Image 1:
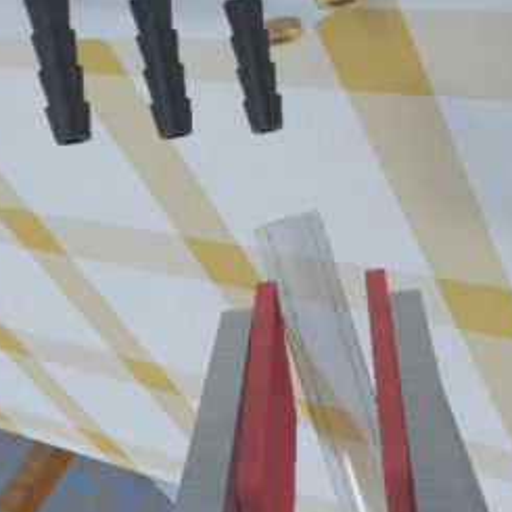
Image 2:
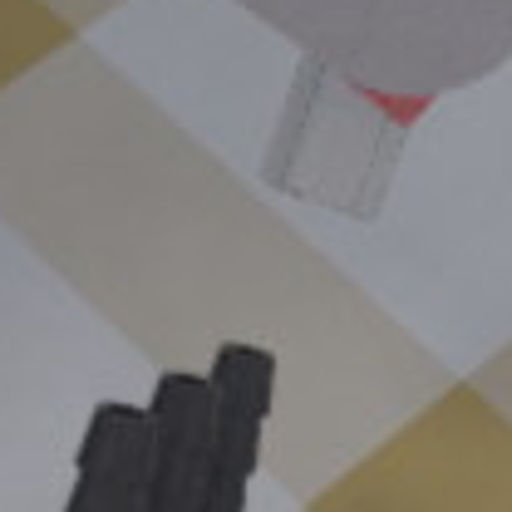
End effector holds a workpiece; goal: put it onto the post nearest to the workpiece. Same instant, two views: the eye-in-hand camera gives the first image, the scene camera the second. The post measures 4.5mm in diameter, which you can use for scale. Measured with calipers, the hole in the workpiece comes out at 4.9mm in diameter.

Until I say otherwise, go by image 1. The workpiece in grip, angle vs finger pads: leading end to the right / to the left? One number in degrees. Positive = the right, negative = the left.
-10
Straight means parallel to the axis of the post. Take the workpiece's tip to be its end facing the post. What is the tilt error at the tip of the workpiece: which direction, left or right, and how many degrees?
Left, 6°
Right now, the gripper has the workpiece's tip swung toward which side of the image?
Left
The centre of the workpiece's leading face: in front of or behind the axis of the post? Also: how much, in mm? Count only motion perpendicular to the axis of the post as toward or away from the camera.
2 mm behind
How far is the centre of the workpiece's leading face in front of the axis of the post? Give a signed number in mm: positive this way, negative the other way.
-2
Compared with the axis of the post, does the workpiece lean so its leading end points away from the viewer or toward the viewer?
Toward
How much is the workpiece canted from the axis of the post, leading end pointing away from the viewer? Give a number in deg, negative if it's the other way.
-9
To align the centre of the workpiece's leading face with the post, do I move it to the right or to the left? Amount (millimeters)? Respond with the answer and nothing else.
0 mm
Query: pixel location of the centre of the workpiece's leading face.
(286, 219)
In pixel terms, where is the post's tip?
(267, 130)
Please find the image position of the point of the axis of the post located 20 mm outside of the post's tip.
(303, 308)
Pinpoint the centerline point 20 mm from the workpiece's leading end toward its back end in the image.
(337, 387)
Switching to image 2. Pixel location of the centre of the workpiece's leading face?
(315, 200)
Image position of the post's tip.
(248, 351)
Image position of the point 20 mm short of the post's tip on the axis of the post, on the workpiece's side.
(325, 33)
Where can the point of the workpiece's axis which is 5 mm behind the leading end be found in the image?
(344, 123)
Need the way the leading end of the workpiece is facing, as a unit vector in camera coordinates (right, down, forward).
[-0.34, 0.93, -0.13]
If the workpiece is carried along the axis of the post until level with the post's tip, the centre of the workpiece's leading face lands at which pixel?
(278, 355)
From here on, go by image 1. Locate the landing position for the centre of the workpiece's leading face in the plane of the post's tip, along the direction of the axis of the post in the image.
(269, 133)
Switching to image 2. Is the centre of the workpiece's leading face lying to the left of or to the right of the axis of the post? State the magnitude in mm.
2 mm right
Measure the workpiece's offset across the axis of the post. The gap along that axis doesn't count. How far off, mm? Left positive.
-2 mm
